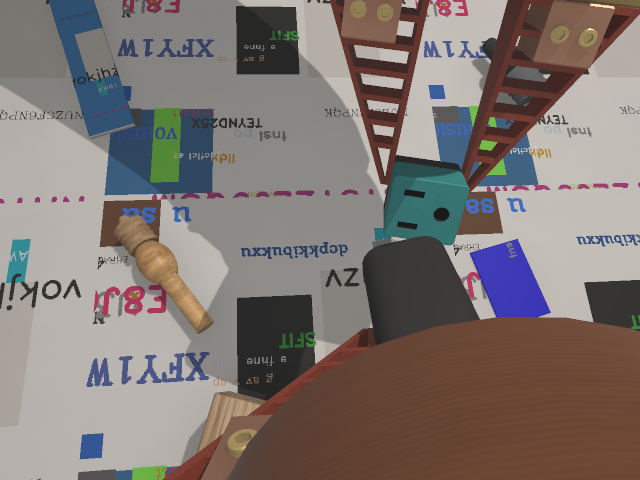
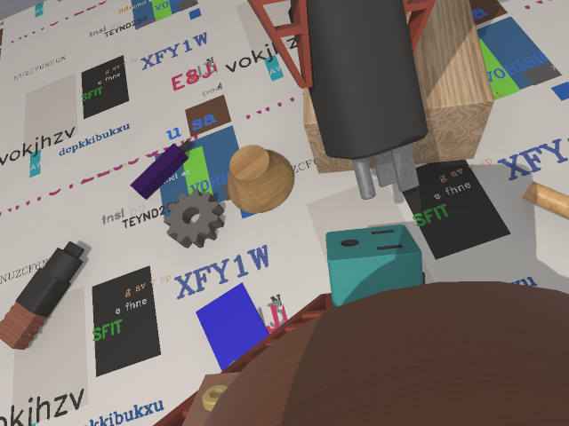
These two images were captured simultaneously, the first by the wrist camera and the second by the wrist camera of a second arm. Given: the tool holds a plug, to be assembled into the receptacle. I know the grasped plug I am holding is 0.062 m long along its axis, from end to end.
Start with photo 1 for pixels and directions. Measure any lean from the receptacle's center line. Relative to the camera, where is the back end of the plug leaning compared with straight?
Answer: Away from the camera

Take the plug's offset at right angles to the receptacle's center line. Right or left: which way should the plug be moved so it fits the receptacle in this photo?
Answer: right

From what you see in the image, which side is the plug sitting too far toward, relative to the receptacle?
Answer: The left

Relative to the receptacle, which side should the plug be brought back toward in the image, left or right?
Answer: Right

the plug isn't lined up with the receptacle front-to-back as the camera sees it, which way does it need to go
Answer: forward, toward the camera

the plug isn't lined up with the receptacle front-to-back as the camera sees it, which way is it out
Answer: back, away from the camera

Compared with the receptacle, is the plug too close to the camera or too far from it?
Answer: Too far

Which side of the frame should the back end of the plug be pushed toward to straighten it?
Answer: Left

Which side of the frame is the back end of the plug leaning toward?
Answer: Right

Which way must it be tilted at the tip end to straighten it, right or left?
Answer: right

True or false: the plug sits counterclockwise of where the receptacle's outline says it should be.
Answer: True.

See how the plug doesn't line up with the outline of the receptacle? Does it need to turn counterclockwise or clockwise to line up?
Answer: clockwise

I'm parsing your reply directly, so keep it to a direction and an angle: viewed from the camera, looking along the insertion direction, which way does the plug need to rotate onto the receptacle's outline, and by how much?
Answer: clockwise 20°
